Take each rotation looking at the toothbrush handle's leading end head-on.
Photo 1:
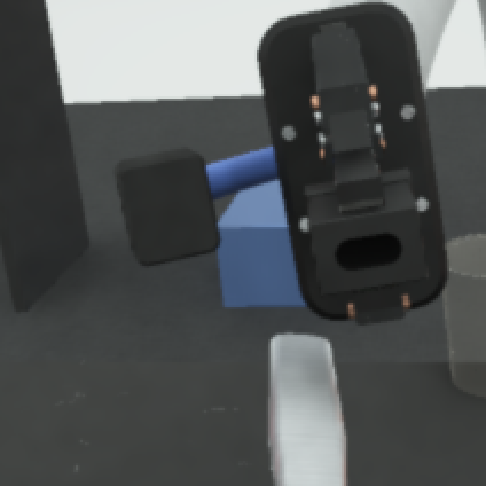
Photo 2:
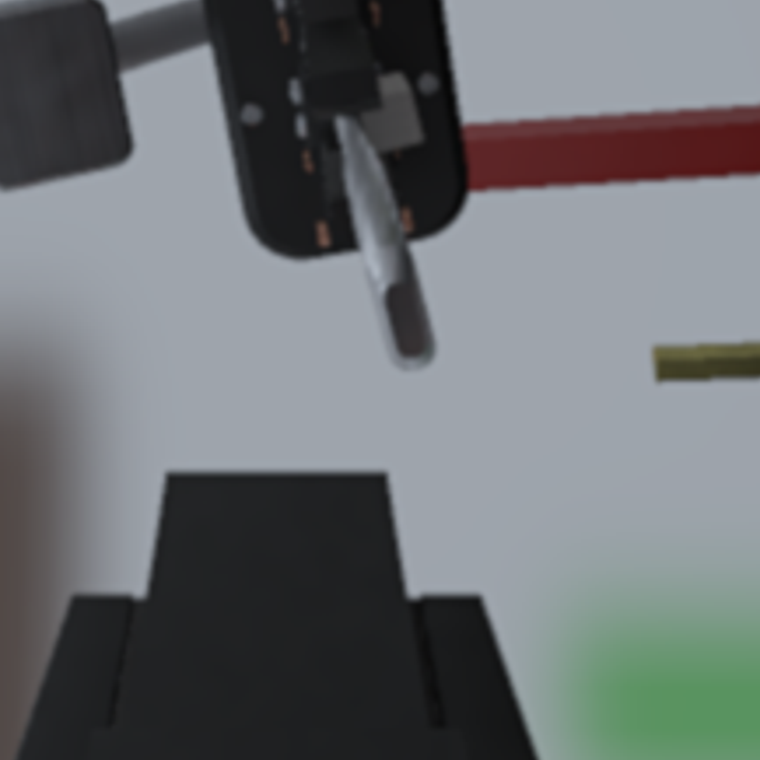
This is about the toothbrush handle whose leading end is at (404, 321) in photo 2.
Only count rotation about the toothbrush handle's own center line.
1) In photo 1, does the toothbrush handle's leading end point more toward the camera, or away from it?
away
